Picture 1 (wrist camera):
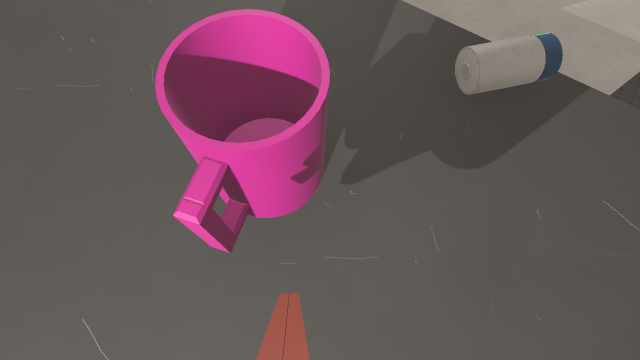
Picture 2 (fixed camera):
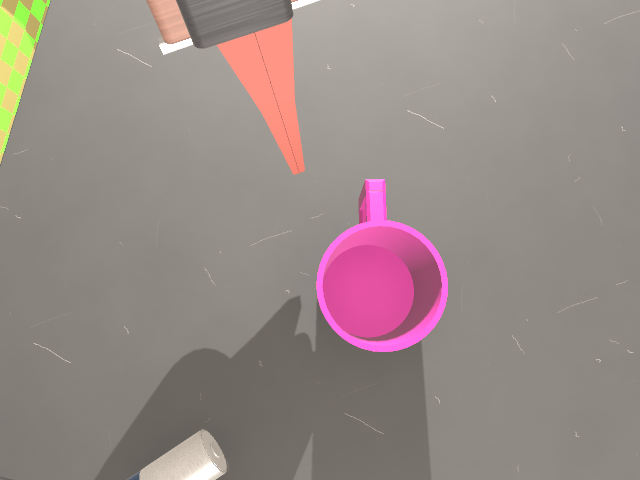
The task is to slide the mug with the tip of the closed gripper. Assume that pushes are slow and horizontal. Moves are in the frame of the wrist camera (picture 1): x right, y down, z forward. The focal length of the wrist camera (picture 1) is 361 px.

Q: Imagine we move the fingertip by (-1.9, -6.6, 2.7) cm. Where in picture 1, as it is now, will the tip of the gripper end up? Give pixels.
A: (256, 152)

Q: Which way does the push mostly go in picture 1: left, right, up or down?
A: up

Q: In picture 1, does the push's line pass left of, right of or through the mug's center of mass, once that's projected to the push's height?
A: Through it

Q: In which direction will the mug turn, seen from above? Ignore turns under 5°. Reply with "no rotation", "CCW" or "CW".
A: no rotation

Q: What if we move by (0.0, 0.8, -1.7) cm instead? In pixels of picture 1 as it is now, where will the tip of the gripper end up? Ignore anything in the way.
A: (285, 331)

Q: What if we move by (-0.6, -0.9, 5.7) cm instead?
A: (288, 250)

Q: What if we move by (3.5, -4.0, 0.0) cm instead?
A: (368, 205)

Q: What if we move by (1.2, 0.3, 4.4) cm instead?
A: (318, 276)

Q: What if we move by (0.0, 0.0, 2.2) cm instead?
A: (293, 282)

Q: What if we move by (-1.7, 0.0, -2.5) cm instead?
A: (239, 318)

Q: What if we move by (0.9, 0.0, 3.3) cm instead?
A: (311, 276)
